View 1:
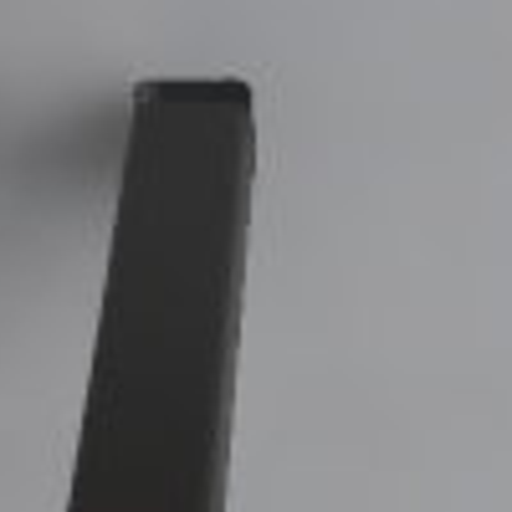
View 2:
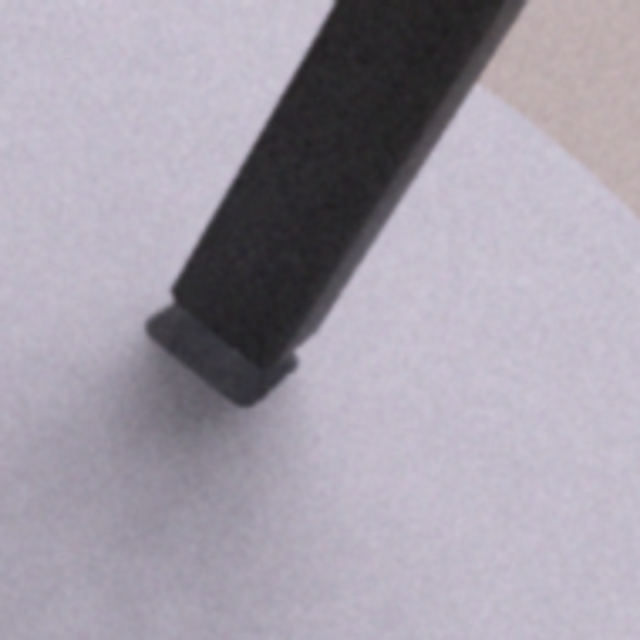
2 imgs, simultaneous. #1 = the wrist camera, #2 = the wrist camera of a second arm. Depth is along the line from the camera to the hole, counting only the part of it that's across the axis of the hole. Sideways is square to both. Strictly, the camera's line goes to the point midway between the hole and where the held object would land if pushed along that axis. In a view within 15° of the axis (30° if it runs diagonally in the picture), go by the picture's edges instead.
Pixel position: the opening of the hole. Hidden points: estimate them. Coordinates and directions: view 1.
(193, 133)
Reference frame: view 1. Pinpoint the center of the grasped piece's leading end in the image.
(193, 151)
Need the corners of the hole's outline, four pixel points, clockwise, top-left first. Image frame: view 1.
(130, 81), (250, 80), (254, 184), (138, 185)
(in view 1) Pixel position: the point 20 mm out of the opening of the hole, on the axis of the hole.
(172, 301)
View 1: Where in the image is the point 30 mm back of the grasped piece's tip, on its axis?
(159, 422)
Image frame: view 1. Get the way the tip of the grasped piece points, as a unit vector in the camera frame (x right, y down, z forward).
[-0.01, -0.60, 0.80]
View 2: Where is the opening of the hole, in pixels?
(223, 344)
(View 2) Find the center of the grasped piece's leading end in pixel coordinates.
(243, 312)
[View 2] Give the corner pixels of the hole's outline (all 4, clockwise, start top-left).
(139, 327), (200, 279), (303, 360), (245, 411)
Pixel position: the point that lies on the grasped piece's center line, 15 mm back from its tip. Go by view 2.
(378, 90)
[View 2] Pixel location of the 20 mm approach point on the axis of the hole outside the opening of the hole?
(404, 47)
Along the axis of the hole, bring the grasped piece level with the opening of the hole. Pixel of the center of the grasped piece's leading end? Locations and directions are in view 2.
(224, 344)
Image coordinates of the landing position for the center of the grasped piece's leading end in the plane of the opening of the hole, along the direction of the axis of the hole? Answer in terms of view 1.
(195, 134)
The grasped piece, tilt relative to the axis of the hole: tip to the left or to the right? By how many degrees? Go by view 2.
0 degrees
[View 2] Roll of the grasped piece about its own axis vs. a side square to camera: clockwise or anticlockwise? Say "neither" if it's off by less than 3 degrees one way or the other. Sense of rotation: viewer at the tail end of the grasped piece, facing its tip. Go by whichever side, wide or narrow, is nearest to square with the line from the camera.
clockwise
